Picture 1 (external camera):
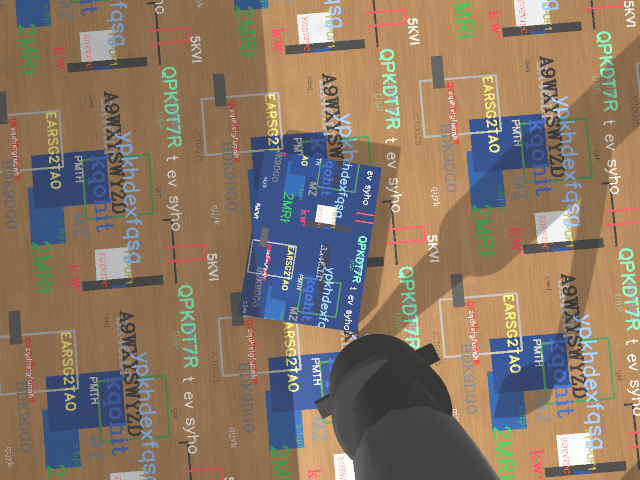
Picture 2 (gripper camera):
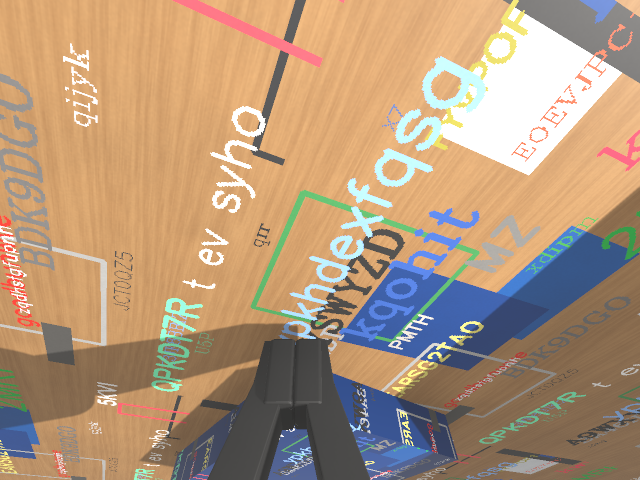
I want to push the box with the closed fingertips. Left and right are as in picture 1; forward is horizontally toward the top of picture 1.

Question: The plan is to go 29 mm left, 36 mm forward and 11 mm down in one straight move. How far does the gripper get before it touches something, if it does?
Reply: About 10 mm
